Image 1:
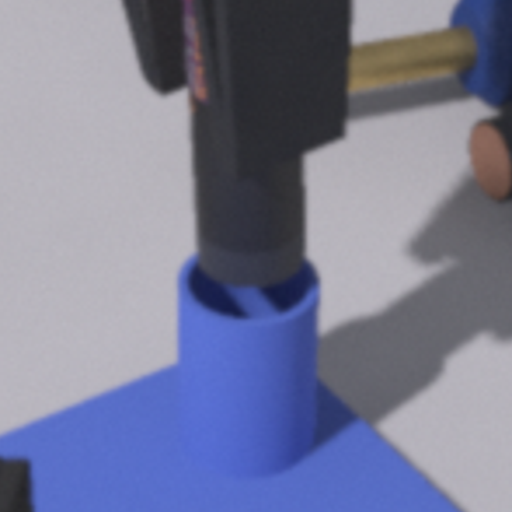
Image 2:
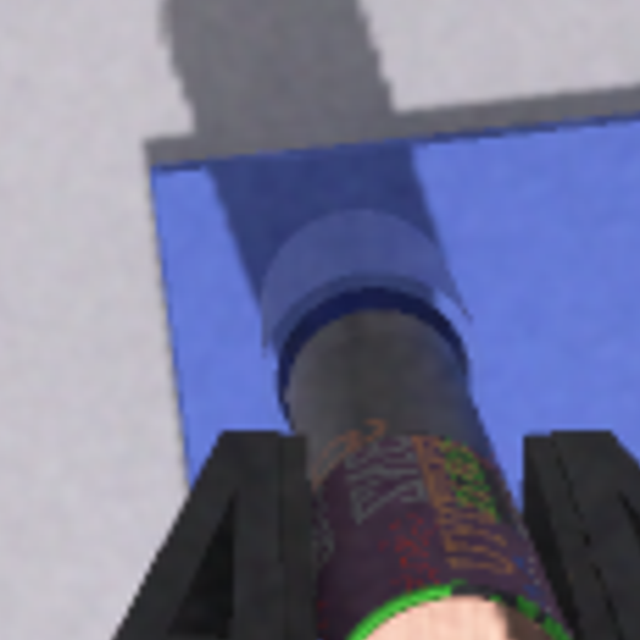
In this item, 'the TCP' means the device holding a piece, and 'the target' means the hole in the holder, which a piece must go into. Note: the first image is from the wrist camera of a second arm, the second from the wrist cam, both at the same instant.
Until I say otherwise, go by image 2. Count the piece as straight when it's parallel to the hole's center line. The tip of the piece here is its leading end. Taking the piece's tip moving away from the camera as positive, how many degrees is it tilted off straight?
-3°

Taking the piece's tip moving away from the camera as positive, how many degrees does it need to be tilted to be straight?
3°
